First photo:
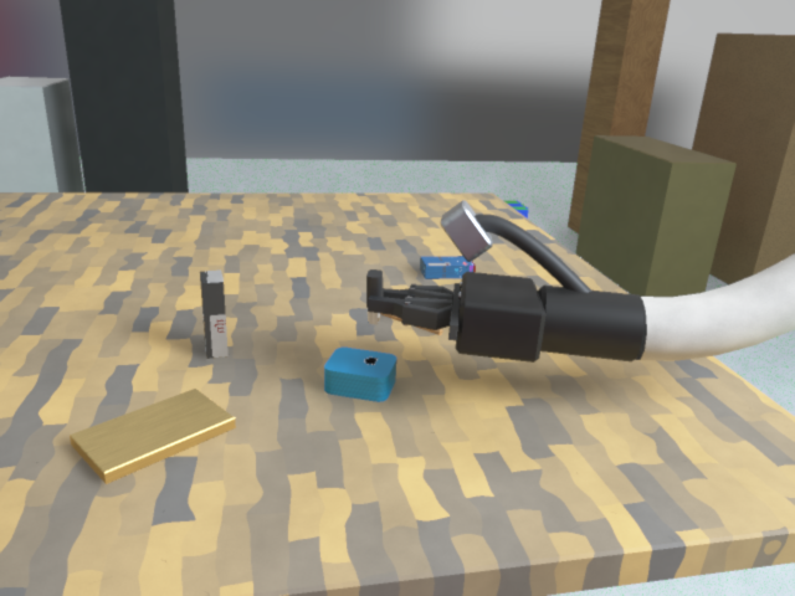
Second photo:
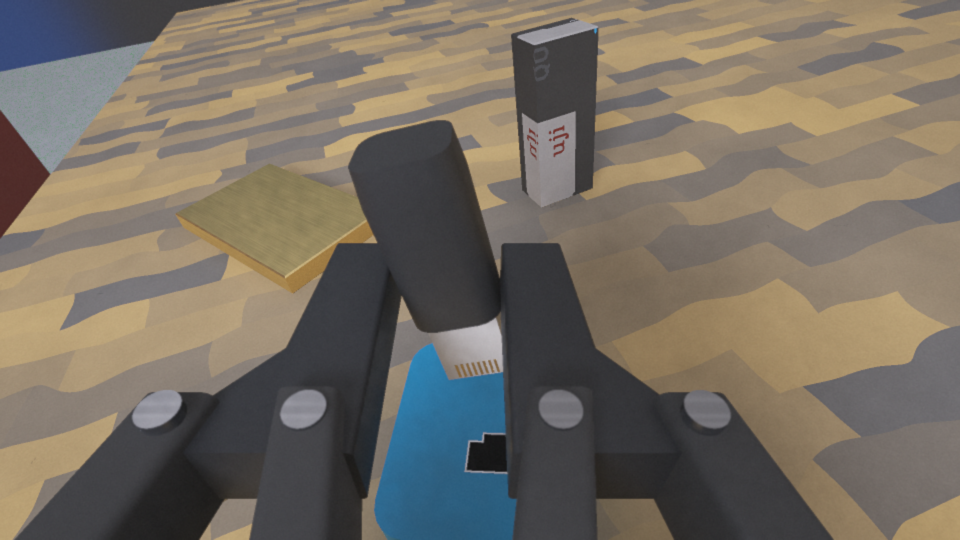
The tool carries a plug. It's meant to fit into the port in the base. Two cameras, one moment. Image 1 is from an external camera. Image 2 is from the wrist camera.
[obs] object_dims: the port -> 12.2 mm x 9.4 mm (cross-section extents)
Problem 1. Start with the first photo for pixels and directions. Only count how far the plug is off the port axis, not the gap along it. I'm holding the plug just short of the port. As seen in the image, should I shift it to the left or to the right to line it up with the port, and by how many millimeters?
To the left, 1.4 mm
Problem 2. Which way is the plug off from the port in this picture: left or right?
right
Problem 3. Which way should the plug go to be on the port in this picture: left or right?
left
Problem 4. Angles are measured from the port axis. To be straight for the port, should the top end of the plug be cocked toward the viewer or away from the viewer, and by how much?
Away from the viewer, 7°
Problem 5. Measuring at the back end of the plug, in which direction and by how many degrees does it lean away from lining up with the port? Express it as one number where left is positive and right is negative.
+2°
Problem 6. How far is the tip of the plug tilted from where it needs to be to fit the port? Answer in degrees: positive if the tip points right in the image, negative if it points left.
+2°
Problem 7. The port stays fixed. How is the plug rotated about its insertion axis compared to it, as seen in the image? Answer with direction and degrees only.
counterclockwise 6 degrees
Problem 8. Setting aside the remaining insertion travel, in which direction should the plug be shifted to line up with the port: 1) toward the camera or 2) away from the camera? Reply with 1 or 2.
1
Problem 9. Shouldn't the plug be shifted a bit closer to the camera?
Yes
